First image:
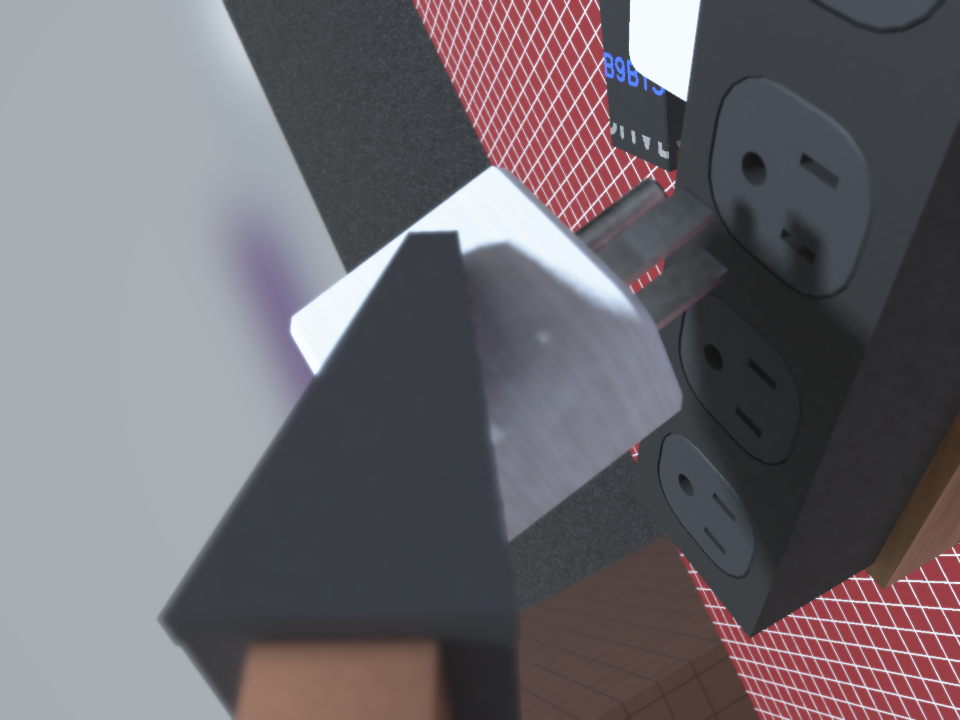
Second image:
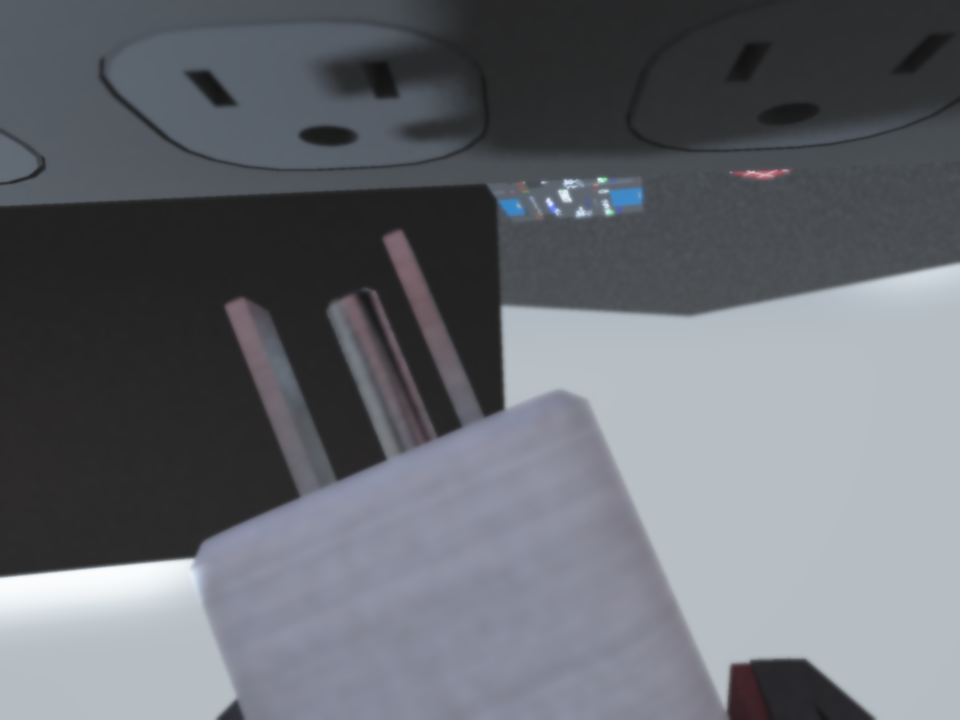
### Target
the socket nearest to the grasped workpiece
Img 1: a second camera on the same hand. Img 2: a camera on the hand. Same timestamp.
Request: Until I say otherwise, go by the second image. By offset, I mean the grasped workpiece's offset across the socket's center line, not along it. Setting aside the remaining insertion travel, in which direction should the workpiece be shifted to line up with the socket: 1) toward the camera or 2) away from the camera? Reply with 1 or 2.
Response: 1
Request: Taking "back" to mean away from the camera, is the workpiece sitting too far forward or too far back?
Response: too far back
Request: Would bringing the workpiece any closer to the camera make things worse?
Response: No
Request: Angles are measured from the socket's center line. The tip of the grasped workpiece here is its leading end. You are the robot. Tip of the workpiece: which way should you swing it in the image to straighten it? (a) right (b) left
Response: a
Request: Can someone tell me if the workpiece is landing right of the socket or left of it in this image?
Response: It's landing right of it.
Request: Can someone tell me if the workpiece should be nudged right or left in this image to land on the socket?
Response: It should be nudged left.
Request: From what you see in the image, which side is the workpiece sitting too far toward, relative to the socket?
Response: The right
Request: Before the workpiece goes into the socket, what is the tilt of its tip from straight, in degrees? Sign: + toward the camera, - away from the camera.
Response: -5.6°
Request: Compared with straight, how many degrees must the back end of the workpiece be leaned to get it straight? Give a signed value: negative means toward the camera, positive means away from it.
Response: +5.6°
